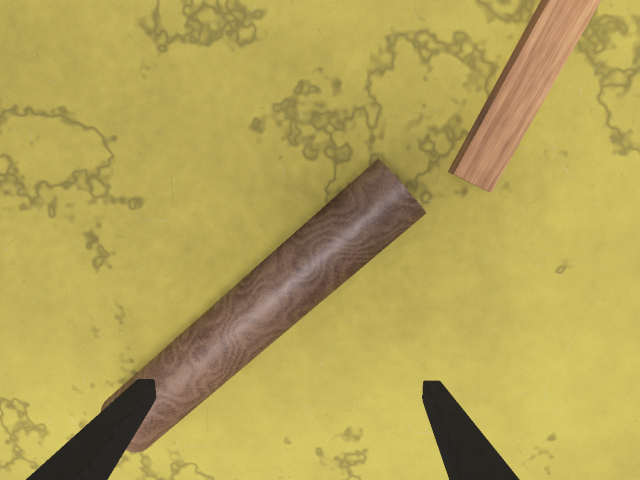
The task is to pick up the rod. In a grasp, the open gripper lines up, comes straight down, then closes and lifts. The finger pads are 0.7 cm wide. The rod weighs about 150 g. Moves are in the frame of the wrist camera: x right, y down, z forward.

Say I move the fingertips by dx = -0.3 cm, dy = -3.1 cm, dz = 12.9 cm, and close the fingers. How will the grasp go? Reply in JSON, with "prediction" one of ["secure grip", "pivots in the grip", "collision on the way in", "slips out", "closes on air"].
{"prediction": "collision on the way in"}
